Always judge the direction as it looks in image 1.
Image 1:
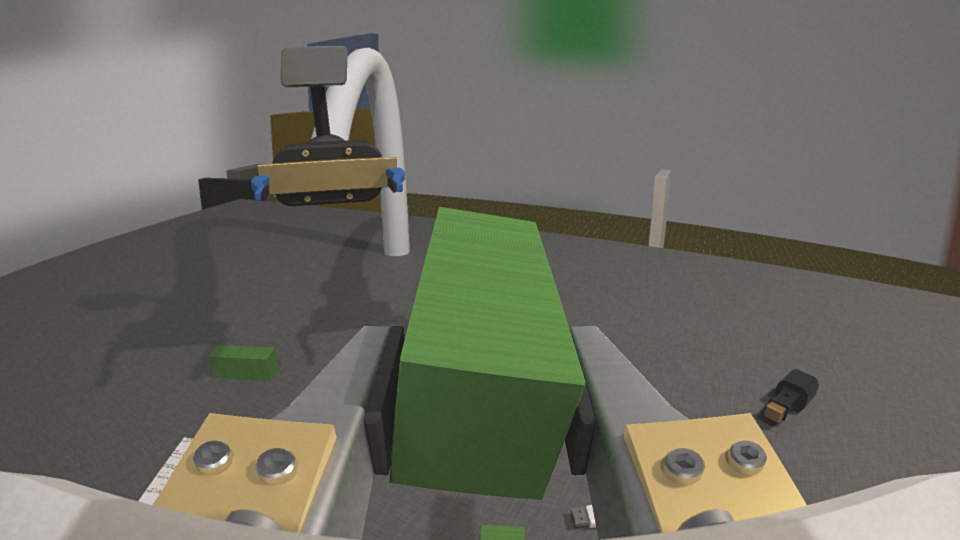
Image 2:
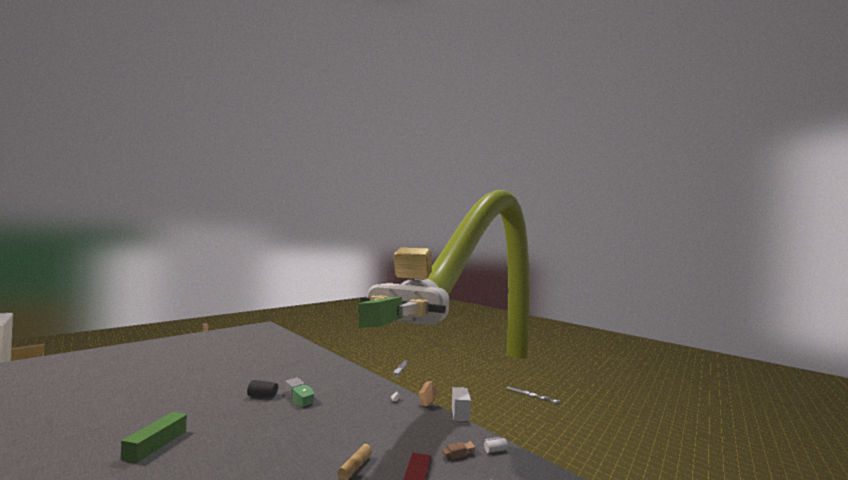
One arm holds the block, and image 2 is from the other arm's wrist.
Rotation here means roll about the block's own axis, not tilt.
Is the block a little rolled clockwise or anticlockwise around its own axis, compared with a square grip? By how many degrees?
10° clockwise
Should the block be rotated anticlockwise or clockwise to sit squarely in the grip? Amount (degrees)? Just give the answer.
10° anticlockwise
